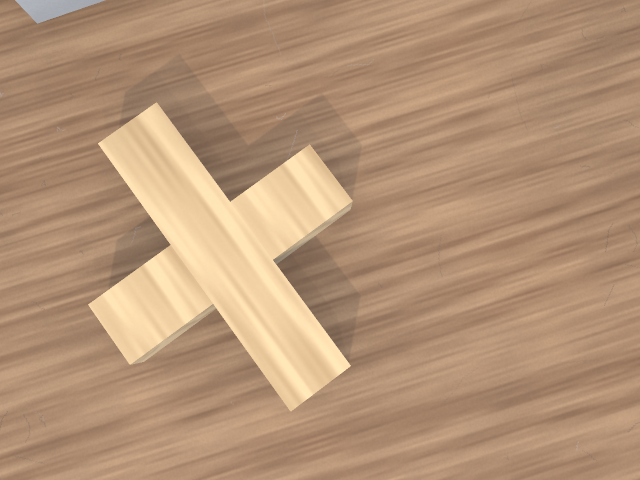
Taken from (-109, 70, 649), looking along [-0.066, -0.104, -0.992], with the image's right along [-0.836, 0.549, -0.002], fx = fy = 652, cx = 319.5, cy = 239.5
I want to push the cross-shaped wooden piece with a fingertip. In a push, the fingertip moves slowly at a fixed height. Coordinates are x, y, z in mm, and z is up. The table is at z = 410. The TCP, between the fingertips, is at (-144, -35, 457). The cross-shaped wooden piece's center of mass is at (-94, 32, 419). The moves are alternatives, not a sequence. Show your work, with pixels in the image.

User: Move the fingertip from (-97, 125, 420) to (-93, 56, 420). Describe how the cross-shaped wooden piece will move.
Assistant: Center of mass: (225, 254)
Path: (380, 478) to (260, 313)
Looking along the push, its line passes 2 mm left of the center of mass.
That leaves almost no lever to turn it.
Answer: It slides along with almost no turn.

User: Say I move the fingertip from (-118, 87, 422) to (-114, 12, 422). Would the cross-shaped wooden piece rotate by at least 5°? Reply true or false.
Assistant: Center of mass: (225, 254)
Path: (370, 348) to (242, 175)
Looking along the push, its line passes 21 mm right of the center of mass.
Pushing on the right turns it counterclockwise.
Answer: true
